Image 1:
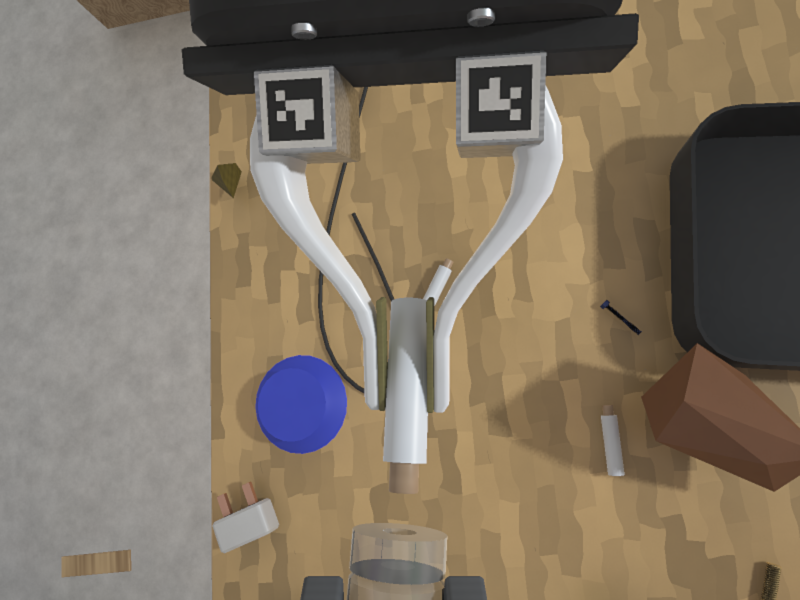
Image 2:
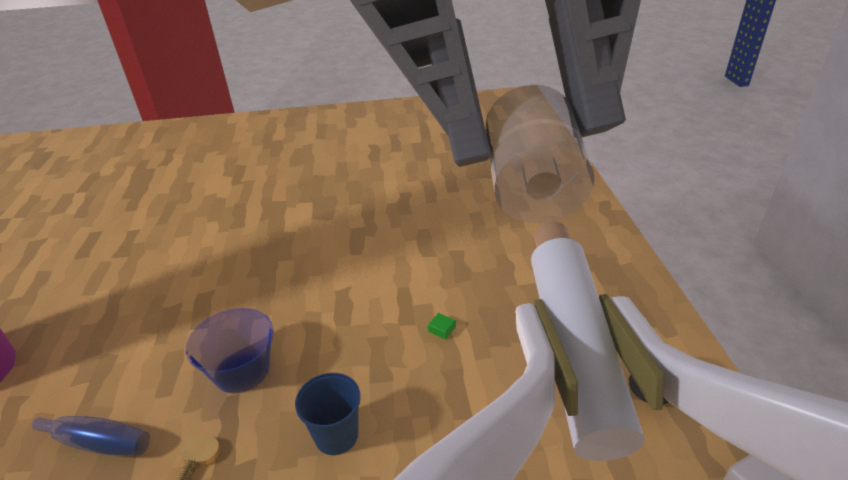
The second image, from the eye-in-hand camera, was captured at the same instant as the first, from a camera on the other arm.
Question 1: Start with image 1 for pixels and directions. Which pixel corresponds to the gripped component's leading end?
(403, 492)

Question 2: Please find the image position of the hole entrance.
(399, 531)

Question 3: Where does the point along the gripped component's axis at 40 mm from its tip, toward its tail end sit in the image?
(410, 325)

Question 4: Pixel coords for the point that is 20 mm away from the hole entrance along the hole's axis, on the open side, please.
(406, 436)

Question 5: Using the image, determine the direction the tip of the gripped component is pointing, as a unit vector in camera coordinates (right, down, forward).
[-0.05, 0.97, -0.26]

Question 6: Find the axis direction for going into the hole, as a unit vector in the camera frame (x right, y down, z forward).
[-0.07, 0.97, -0.25]

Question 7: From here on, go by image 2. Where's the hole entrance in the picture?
(543, 186)

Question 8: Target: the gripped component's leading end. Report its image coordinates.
(550, 233)

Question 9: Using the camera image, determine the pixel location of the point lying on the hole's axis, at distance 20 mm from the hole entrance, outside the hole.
(560, 255)

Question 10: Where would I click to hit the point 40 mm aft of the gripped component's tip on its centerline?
(599, 409)

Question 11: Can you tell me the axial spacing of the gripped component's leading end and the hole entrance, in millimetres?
7.4 mm

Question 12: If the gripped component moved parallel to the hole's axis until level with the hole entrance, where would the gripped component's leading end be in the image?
(545, 209)

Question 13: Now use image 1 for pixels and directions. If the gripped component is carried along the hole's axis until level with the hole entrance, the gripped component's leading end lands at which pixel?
(401, 526)

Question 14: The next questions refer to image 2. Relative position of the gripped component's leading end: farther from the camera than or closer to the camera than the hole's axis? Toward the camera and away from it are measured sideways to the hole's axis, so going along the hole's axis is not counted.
farther

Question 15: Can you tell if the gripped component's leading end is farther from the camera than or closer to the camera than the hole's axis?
farther

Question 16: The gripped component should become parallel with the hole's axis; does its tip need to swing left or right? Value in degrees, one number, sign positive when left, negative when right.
-2

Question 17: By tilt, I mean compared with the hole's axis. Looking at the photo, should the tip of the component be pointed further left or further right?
It should be pointed further right.

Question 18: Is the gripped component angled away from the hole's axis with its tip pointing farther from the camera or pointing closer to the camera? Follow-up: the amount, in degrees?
closer, 1 degree
